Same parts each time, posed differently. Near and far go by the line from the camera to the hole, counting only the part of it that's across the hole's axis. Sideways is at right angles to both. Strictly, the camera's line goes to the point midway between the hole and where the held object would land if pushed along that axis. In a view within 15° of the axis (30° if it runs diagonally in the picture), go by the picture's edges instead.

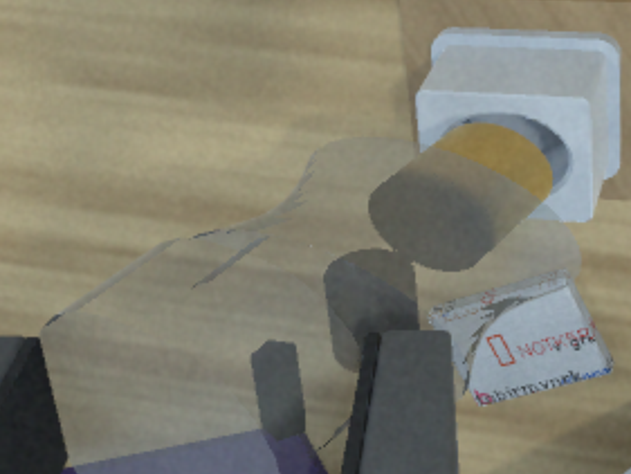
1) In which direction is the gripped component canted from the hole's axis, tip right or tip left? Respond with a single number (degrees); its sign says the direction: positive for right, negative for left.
17.7

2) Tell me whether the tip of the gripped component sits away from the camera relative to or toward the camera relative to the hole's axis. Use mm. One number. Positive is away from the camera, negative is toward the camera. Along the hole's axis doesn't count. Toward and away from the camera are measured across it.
-5.8

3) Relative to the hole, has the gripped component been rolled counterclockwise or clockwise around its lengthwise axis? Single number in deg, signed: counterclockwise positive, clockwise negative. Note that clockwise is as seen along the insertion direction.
-1.2

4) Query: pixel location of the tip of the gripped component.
(499, 163)

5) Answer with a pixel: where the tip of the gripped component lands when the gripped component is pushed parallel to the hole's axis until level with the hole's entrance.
(514, 128)

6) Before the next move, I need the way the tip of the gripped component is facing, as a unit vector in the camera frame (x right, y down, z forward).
[0.51, -0.46, 0.72]

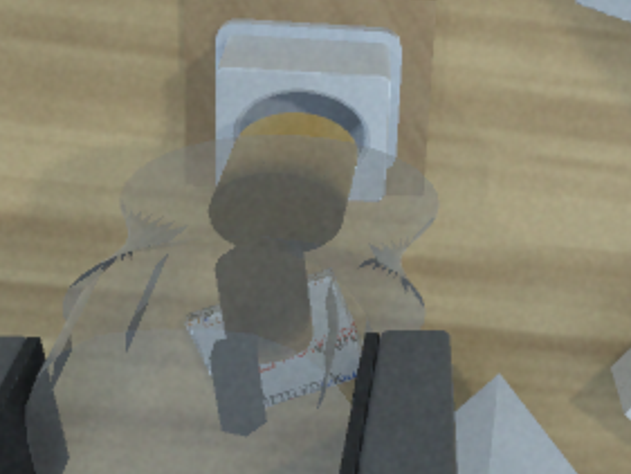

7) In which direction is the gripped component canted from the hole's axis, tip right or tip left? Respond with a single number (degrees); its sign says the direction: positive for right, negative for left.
4.3

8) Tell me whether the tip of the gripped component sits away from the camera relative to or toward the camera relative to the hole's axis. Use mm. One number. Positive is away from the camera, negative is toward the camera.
-1.8

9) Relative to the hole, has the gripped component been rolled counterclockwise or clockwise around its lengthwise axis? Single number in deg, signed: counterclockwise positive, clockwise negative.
6.7

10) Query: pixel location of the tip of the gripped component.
(296, 150)

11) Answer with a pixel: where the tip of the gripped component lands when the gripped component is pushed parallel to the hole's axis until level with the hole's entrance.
(300, 126)

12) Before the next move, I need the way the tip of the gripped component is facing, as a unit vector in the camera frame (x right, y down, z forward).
[0.01, -0.50, 0.87]

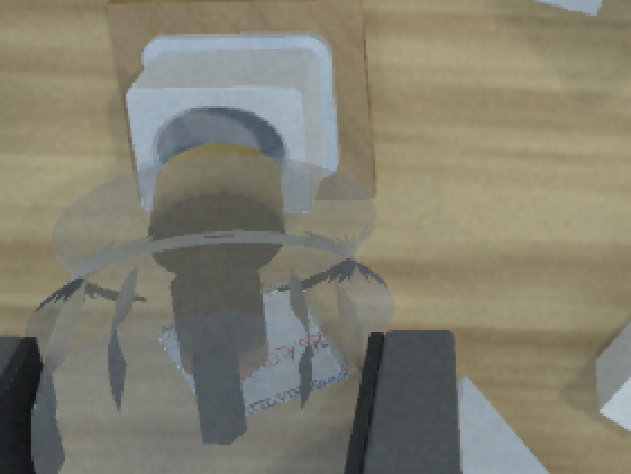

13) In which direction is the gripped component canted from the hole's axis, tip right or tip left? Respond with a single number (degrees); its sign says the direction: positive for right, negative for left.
-9.4

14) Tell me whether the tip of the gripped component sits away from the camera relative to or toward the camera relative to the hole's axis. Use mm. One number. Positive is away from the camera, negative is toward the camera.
0.9

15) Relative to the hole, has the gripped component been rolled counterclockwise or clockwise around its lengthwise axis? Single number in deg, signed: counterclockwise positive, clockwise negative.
0.0

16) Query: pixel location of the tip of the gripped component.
(218, 181)

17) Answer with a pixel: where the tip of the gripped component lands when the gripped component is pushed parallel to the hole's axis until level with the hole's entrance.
(228, 162)

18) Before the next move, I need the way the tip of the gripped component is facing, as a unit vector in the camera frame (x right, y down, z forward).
[-0.18, -0.42, 0.89]

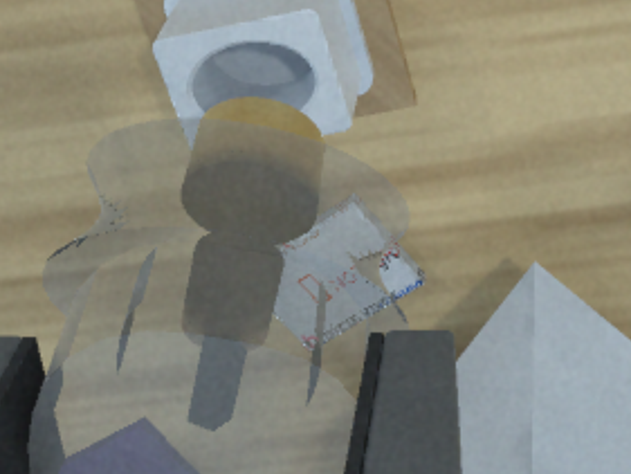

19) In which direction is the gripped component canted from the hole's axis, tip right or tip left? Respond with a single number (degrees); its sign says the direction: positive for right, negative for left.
-4.1

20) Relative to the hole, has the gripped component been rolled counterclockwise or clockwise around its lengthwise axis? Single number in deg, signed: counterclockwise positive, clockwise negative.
-27.9

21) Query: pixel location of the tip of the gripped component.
(262, 135)

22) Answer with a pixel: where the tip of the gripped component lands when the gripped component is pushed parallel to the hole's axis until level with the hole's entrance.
(277, 92)

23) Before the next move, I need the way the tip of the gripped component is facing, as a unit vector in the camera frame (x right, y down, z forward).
[-0.06, -0.53, 0.84]
